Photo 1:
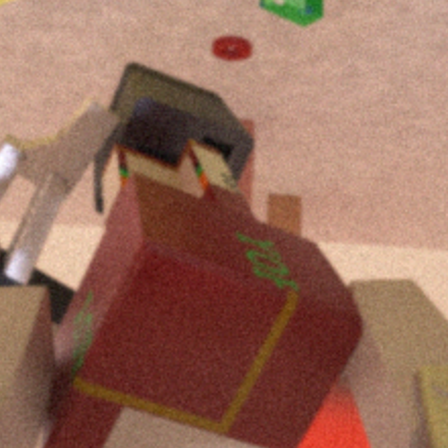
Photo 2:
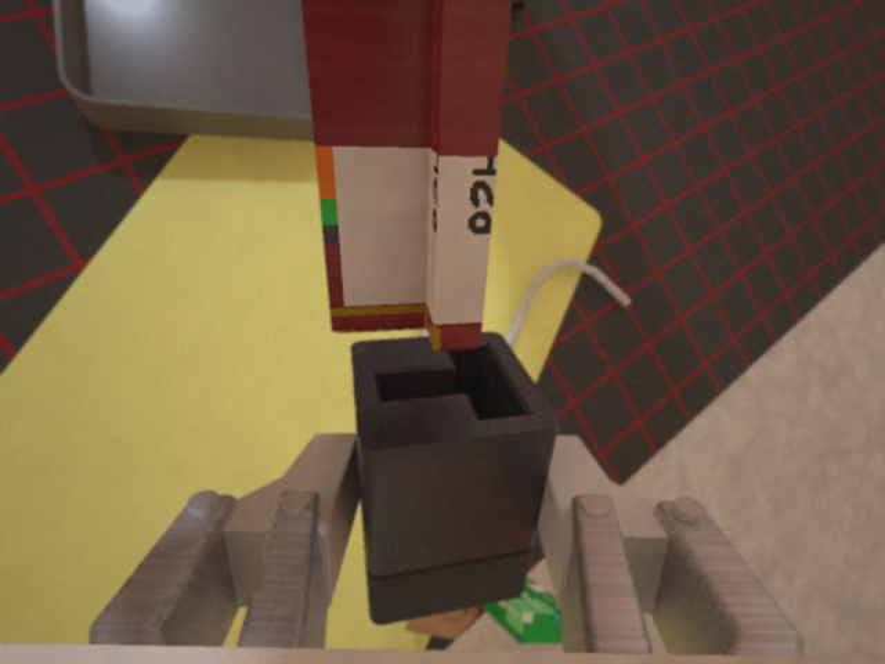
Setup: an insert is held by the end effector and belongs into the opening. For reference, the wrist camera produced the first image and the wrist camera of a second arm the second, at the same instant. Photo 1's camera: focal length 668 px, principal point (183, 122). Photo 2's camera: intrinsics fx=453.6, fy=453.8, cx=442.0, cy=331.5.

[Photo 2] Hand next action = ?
Twist the insert 2° counterclockwise, as seen from its back end. Move the insert 8.6 mm right. Then guide it straight in.
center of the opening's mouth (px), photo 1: (174, 174)
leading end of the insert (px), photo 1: (153, 173)
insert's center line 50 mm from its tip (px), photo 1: (177, 270)
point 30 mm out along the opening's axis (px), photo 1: (191, 220)
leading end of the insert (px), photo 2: (400, 322)
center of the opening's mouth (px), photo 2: (444, 378)
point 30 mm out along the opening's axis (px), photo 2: (452, 228)
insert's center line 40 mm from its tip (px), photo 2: (398, 72)
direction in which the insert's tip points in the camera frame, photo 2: [-0.04, 0.87, 0.48]
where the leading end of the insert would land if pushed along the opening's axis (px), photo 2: (400, 376)
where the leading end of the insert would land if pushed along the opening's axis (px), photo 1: (149, 157)
